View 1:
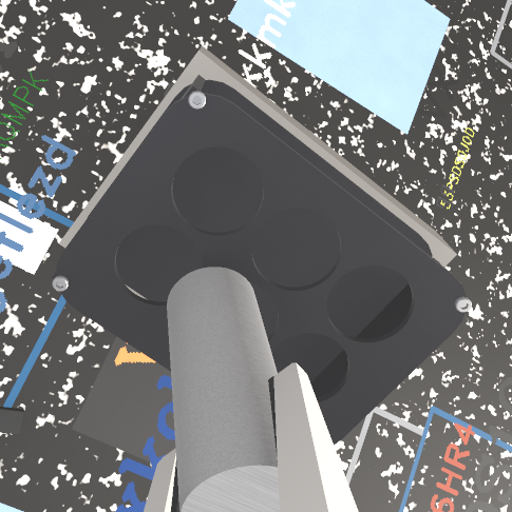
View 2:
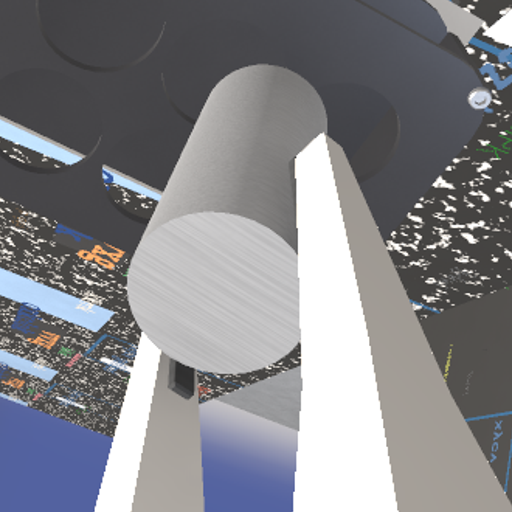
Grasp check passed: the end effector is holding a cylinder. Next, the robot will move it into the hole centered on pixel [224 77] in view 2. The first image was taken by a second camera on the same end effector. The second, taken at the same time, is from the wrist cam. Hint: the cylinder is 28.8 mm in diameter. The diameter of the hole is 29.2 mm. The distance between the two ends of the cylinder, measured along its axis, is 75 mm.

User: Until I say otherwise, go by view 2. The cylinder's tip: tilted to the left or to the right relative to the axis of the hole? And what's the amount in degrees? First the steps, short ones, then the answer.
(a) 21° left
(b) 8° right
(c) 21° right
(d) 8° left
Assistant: Tip at (264, 124)
50 mm back along its center line: (237, 223)
If it were straight, that would be at (280, 257)
The difference has a component of 39.6 px to the left
At about 5.57 px/mm, that's 39.6 / 5.57 = 7.1 mm
Its back end leans asin(7.1 / 50) = 8° that way, so its tip points to the right
Final answer: b
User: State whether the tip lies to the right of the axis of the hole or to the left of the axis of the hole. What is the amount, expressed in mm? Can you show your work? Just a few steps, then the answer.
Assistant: Tip at (264, 124), hole at (224, 77)
Gap along the axis ≈ 7.4 mm
Pushed straight in, it lands at (262, 109)
Its miss has a component of 35.1 px to the right
Scale that way ≈ 4.26 px/mm
Offset = 35.1 / 4.26 = 8.2 mm
Final answer: Right, 8.2 mm
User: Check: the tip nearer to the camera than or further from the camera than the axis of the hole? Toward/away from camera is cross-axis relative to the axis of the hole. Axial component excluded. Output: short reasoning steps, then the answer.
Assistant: View 2: tip at (264, 124), hole at (224, 77)
View 1: tip at (211, 304), hole at (235, 319)
Let g be the gap along the axis, d the offset away from view 2's camera, and s the offset to the right in view 2
s ≈ 8.2 mm
In view 2 it looks 11.2 mm out along the axis: 0.43 g + 0.9 d - 0.04 s = 11.2
In view 1 it looks -4.9 mm out along the axis: 0.48 g - 0.87 d - 0.05 s = -4.9
Solving: g = 7.4 mm, d = 9.3 mm
Final answer: Further
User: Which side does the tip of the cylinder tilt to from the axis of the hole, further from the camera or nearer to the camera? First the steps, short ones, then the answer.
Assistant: Tip at (264, 124)
50 mm back along its center line: (237, 223)
If it were straight, that would be at (280, 257)
The difference has a component of 33.6 px nearer to the camera
At about 4.49 px/mm, that's 33.6 / 4.49 = 7.5 mm
Its back end leans asin(7.5 / 50) = 9° that way, so its tip points further from the camera
Final answer: Further
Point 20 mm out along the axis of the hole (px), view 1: (235, 351)
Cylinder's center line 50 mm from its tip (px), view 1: (232, 422)
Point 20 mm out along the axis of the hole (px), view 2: (226, 118)
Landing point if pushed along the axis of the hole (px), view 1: (212, 293)
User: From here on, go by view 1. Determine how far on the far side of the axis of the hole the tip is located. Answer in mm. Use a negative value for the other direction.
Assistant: -9.4
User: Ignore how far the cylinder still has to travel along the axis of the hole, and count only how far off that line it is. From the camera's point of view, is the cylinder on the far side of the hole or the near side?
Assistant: The near side
